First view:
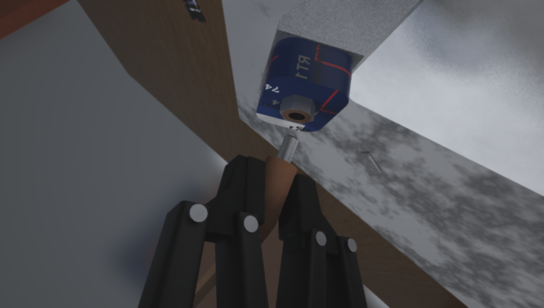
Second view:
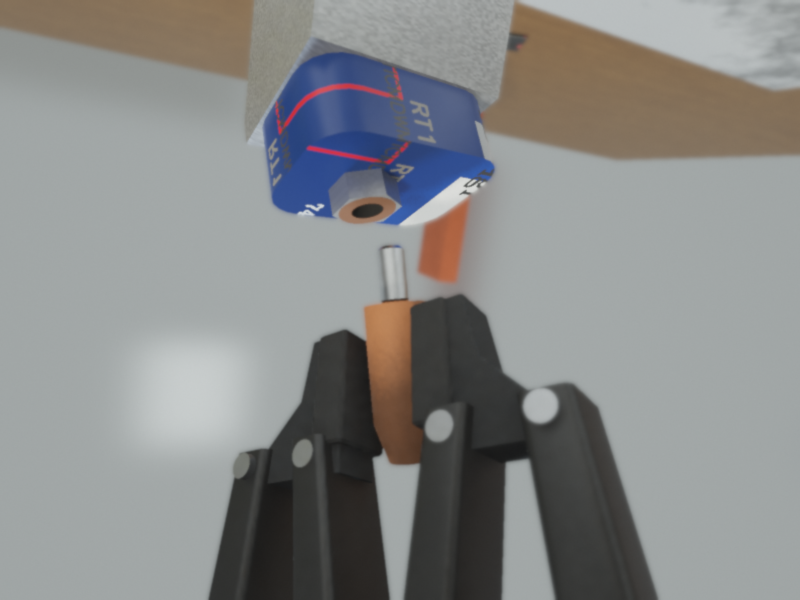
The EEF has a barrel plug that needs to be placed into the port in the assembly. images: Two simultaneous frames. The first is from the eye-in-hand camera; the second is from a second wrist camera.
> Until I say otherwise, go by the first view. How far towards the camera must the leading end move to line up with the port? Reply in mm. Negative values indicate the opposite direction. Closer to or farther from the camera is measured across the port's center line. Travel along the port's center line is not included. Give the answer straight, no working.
3.3
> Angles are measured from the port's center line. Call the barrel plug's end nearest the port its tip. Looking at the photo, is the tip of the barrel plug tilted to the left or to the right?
To the right.
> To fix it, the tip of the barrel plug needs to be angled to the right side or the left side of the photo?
It needs to be angled to the left side.
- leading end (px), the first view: (292, 137)
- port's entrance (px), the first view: (296, 116)
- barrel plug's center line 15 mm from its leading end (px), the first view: (277, 173)
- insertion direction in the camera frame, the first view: [0.19, -0.94, 0.28]
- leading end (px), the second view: (389, 246)
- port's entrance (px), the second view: (367, 210)
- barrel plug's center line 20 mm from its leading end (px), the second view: (400, 352)
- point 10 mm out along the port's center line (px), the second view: (376, 259)
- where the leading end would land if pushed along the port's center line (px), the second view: (383, 211)
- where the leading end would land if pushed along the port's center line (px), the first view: (295, 119)
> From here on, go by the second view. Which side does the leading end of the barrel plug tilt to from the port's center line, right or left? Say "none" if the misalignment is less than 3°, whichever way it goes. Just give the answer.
right
